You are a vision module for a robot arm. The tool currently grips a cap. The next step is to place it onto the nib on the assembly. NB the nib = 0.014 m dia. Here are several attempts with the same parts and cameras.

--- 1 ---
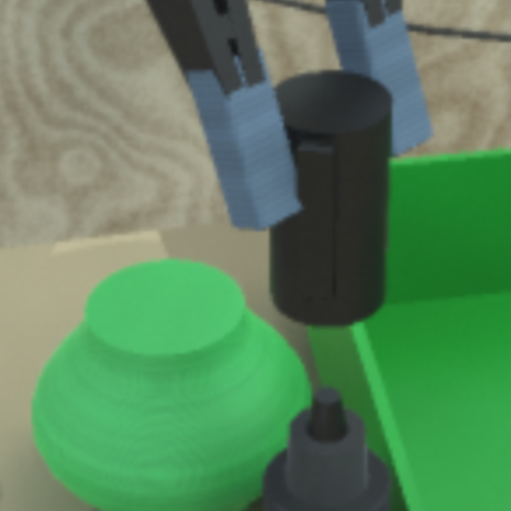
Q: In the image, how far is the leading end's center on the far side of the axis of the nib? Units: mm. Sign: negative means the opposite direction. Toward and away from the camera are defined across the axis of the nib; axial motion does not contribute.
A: 0
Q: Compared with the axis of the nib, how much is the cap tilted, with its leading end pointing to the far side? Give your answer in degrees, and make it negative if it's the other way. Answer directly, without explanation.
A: 0
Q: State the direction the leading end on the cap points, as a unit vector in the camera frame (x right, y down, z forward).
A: [0.03, 0.78, 0.62]
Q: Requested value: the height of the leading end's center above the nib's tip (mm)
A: 20 mm

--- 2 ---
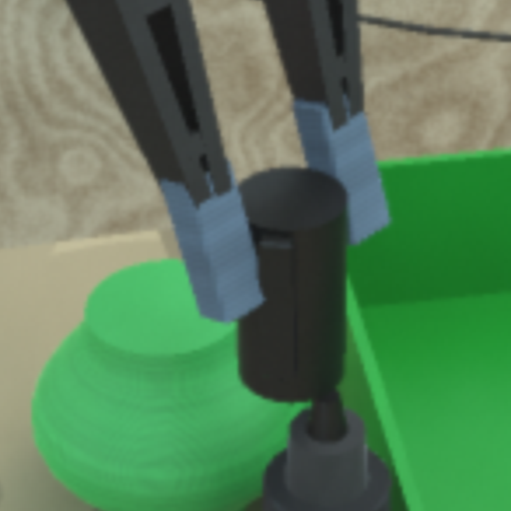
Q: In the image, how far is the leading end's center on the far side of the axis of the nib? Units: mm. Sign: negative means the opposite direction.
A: 6
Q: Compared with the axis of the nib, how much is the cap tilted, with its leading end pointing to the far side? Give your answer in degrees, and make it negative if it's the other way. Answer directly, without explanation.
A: 0
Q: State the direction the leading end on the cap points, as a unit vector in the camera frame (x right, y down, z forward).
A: [0.03, 0.78, 0.62]
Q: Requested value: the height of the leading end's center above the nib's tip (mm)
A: 0 mm

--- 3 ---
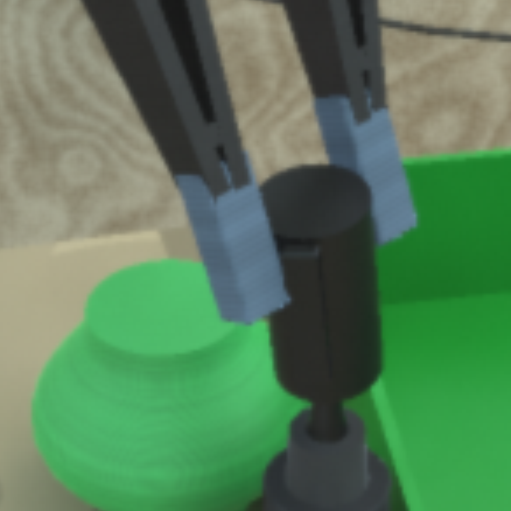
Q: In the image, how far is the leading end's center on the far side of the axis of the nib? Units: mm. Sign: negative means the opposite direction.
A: 2
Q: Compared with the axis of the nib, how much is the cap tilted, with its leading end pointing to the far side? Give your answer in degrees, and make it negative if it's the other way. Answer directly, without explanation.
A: 5
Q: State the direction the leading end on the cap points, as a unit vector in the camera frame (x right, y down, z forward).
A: [0.12, 0.72, 0.68]
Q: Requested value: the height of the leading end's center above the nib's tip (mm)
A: 5 mm

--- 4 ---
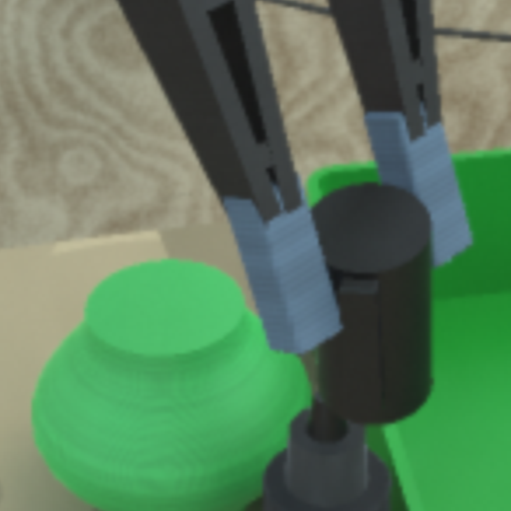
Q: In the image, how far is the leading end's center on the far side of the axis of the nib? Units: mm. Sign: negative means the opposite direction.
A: -7
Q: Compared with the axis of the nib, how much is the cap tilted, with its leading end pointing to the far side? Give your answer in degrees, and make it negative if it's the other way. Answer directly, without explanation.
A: 11
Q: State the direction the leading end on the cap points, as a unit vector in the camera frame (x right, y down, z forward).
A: [0.10, 0.65, 0.75]
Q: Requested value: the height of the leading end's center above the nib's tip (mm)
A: 9 mm

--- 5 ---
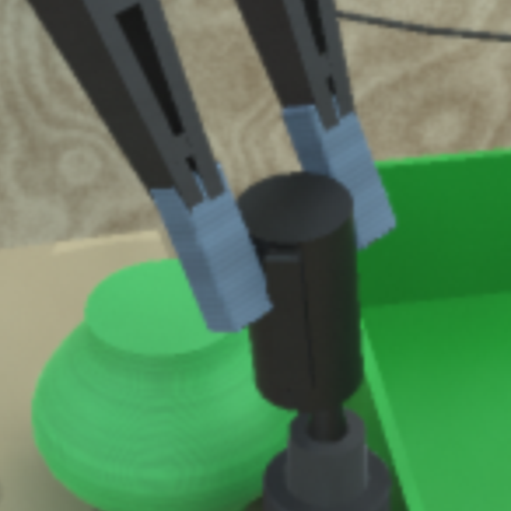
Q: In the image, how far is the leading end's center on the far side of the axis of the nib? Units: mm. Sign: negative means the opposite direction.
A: 1
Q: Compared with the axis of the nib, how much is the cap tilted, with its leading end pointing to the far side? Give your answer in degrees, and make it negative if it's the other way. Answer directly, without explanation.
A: 3
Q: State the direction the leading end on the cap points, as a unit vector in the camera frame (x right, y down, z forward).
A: [0.10, 0.75, 0.65]
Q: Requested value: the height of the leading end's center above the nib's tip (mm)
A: 3 mm

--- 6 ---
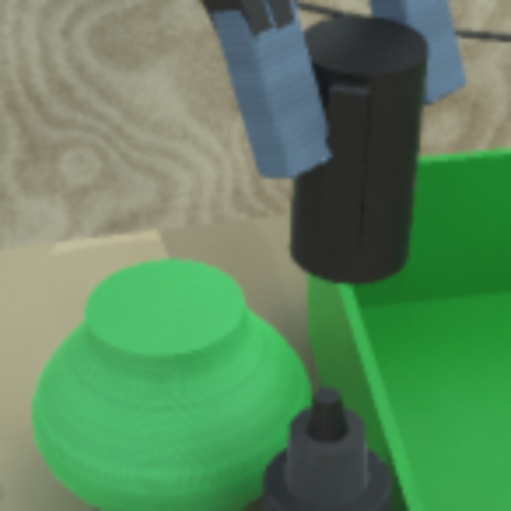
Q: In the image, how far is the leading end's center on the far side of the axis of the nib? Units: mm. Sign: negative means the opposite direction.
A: -3
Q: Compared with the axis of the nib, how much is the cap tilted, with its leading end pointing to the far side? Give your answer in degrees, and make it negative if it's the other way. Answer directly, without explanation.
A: -1
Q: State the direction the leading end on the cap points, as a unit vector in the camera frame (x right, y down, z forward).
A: [-0.01, 0.79, 0.61]
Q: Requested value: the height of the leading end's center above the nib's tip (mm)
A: 30 mm
